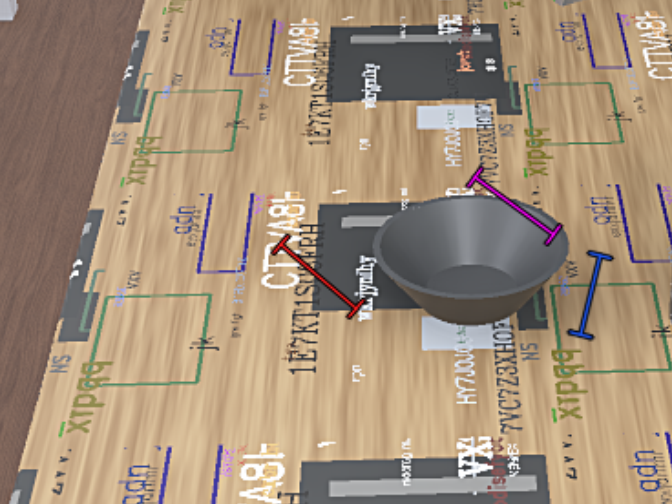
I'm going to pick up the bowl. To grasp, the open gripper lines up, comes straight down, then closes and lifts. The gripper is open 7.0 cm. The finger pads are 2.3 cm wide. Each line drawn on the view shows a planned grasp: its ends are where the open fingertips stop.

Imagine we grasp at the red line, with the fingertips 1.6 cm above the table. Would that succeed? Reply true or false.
false
